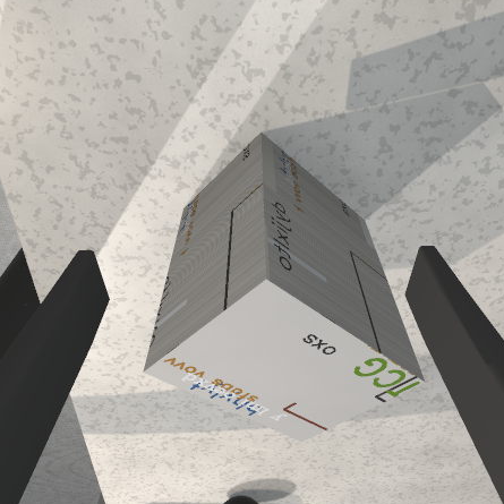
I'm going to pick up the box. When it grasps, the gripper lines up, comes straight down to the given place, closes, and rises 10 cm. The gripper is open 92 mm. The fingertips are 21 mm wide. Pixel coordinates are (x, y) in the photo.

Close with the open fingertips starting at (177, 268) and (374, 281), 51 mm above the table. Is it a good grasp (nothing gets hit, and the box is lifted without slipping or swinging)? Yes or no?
No
